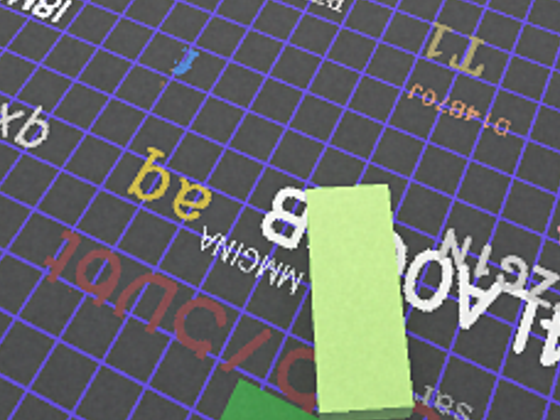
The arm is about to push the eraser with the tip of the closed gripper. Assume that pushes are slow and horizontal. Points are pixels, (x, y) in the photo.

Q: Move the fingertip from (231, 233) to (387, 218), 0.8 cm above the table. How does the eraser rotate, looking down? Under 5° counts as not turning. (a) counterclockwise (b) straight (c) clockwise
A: c
